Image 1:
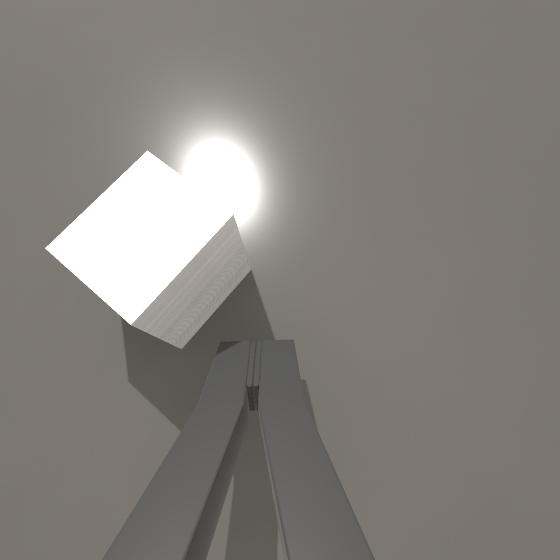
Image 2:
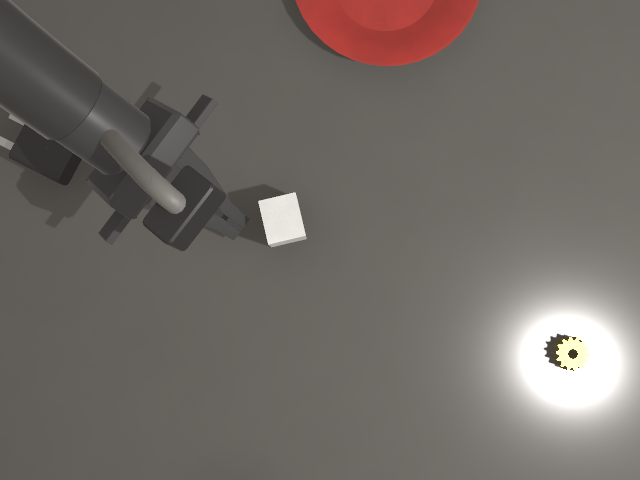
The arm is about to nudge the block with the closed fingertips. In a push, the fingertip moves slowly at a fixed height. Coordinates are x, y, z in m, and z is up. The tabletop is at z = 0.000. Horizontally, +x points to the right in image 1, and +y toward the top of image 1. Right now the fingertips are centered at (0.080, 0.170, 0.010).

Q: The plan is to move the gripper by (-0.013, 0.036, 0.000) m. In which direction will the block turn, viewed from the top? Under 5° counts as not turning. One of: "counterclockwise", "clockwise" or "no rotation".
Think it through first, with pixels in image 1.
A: The push goes from (257, 353) to (219, 238).
In image 1, it goes mostly up.
The center of mass is at (166, 260). Projected to the push's height, it's at (175, 271).
The push's line passes right of the center of mass.
Pushing up, right of the center of mass, turns it counterclockwise.
Answer: counterclockwise

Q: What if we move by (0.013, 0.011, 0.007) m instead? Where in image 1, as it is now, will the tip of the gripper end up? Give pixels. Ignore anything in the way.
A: (302, 307)
